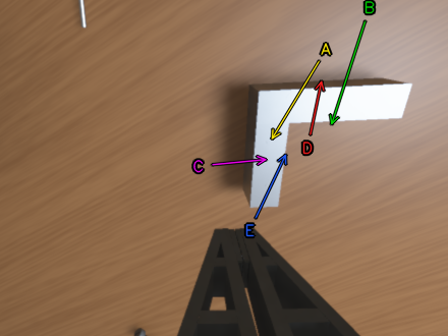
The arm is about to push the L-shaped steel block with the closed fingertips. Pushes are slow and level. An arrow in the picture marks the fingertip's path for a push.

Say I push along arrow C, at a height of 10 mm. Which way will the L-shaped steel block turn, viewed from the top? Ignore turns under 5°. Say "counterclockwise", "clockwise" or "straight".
counterclockwise
